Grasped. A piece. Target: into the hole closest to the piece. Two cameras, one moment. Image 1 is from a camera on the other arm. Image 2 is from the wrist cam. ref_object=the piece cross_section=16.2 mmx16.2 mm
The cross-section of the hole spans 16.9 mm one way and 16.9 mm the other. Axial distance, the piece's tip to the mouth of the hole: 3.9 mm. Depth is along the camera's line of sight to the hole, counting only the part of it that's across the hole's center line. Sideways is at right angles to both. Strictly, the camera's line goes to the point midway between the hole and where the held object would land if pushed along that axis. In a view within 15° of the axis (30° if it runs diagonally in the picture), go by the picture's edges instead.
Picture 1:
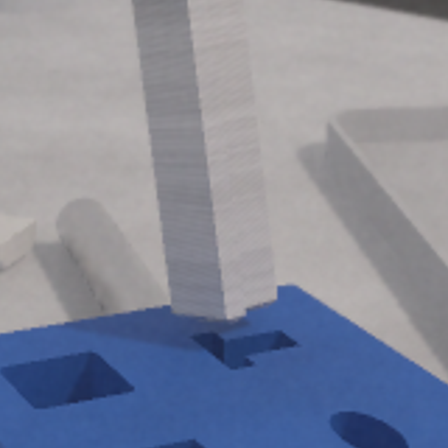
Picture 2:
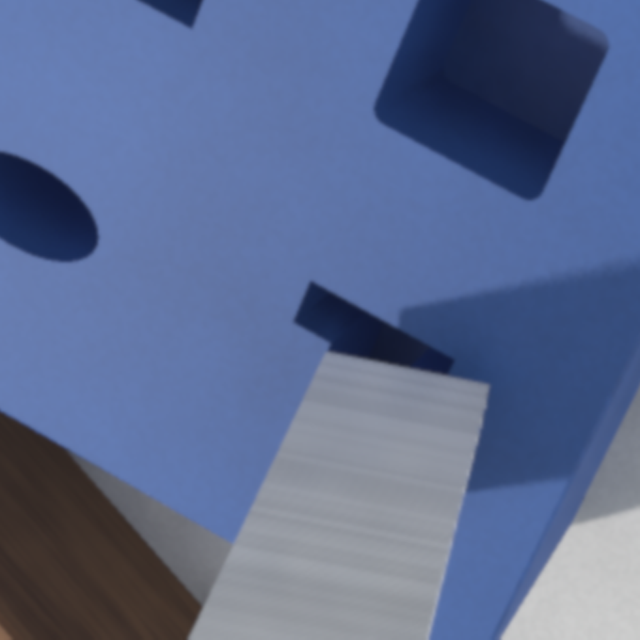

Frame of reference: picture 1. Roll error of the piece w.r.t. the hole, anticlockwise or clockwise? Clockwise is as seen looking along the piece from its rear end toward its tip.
Anticlockwise

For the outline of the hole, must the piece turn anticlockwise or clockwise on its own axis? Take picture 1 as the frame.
Clockwise

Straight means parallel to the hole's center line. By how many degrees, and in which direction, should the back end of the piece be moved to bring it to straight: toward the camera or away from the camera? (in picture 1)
10.3°, toward the camera

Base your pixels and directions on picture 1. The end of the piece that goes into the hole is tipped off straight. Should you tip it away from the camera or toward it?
away

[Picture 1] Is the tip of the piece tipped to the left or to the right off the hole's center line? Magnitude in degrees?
Right, 8.5°

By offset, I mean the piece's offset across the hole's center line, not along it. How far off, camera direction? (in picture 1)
6.0 mm too far from the camera.

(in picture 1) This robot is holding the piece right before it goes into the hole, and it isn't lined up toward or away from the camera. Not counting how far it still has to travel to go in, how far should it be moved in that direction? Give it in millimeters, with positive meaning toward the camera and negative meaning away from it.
+6.0 mm
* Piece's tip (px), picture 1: (233, 312)
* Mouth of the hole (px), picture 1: (250, 345)
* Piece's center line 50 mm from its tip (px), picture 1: (200, 42)
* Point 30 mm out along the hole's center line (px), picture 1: (255, 188)
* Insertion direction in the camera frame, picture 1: [-0.01, 0.93, 0.37]
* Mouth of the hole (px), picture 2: (352, 387)
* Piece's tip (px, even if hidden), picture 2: (395, 436)
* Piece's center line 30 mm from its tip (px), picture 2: (334, 613)
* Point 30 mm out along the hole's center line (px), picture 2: (205, 526)
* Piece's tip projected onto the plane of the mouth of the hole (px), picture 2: (410, 420)
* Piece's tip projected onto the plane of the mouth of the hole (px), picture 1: (232, 331)

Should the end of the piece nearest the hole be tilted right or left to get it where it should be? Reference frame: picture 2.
right

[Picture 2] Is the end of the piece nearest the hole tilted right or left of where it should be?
left
